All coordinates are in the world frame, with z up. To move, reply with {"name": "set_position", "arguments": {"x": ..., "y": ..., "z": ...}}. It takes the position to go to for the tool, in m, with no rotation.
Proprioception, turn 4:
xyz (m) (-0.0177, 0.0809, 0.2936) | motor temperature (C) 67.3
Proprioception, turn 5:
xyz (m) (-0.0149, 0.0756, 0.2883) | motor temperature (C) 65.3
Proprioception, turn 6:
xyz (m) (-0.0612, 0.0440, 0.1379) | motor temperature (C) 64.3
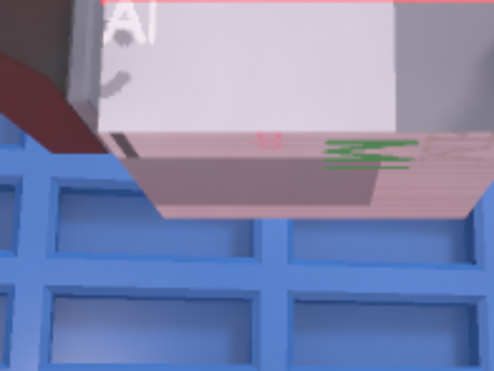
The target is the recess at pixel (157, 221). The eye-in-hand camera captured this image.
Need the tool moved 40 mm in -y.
{"name": "set_position", "arguments": {"x": -0.0612, "y": 0.0040, "z": 0.1379}}
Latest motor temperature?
64.3 C
